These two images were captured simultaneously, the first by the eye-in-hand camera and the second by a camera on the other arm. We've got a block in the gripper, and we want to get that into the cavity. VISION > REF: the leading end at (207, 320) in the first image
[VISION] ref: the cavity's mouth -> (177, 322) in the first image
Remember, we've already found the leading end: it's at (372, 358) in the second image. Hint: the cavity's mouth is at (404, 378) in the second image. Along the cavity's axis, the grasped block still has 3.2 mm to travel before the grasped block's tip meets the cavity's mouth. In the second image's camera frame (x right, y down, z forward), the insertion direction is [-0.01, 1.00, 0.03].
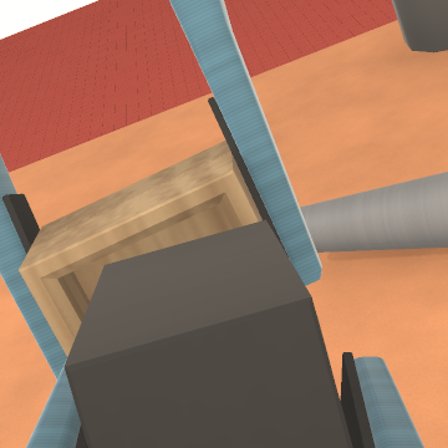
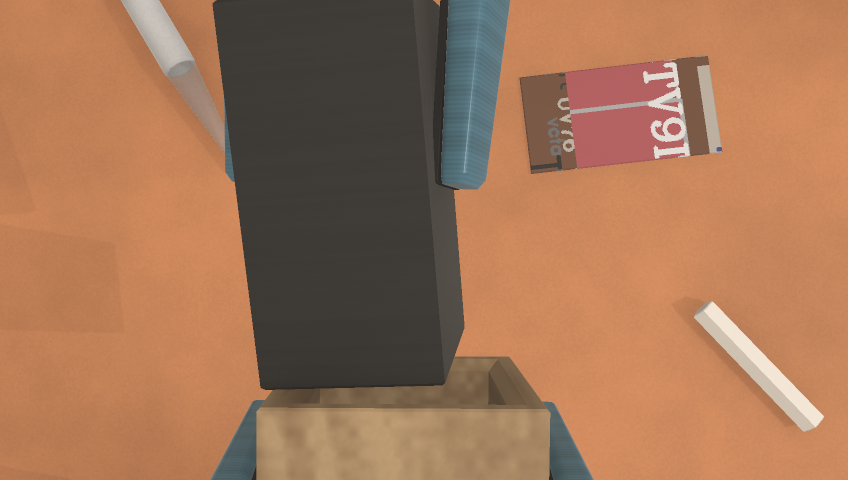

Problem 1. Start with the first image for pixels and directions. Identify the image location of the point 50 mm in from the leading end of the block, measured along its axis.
(219, 424)
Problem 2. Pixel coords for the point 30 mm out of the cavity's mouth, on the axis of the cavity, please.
(171, 405)
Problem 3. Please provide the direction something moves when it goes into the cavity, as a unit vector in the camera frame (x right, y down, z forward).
[-0.01, -0.24, 0.97]
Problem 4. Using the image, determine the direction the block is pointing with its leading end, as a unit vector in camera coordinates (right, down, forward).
[-0.04, -0.08, 1.00]
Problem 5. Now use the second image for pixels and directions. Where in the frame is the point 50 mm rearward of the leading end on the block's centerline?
(342, 59)
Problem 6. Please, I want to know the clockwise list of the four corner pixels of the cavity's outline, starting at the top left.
(320, 359), (488, 360), (511, 401), (295, 400)
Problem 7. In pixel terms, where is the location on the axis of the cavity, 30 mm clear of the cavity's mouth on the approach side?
(406, 201)
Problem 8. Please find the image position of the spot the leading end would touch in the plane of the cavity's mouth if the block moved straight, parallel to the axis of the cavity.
(371, 376)
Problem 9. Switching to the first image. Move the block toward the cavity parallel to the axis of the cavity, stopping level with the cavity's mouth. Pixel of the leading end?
(207, 313)
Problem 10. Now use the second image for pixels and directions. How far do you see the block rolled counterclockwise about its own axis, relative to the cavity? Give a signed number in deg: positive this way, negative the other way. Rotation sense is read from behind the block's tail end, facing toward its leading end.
-10
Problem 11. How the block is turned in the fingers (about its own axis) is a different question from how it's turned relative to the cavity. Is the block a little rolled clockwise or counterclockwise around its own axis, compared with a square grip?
counterclockwise
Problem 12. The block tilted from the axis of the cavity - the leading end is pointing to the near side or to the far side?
far side
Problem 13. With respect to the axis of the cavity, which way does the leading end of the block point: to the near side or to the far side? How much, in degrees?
far side, 8°
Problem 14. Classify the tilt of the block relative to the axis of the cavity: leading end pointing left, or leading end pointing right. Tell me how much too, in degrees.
right, 6°
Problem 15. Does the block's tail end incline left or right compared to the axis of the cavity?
left
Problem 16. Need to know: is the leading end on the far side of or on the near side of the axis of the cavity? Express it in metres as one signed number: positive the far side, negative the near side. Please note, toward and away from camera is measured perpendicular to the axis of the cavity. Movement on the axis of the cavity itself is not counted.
0.0009
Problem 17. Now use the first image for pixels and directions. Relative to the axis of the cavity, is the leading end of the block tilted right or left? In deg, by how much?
left, 1°
